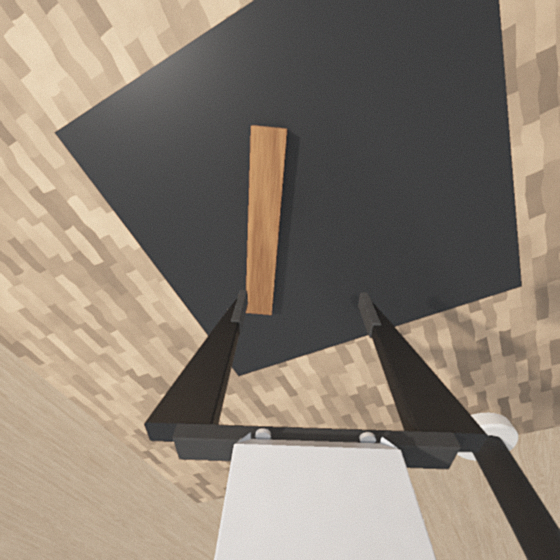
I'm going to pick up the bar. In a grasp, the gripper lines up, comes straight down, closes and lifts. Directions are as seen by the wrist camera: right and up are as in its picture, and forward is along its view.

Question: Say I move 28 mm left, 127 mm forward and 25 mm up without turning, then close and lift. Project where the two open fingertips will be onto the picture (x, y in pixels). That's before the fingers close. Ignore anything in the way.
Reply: (235, 266) and (300, 267)

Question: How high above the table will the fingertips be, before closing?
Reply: 6 mm

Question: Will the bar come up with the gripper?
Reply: Yes
